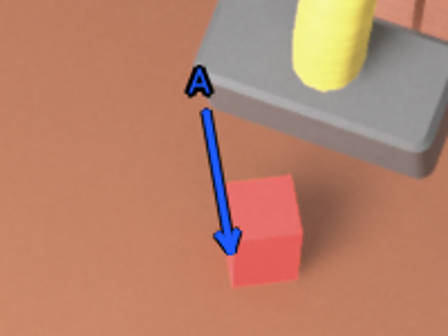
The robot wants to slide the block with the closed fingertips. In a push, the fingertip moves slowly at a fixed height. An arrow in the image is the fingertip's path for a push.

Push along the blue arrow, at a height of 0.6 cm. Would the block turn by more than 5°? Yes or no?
Yes
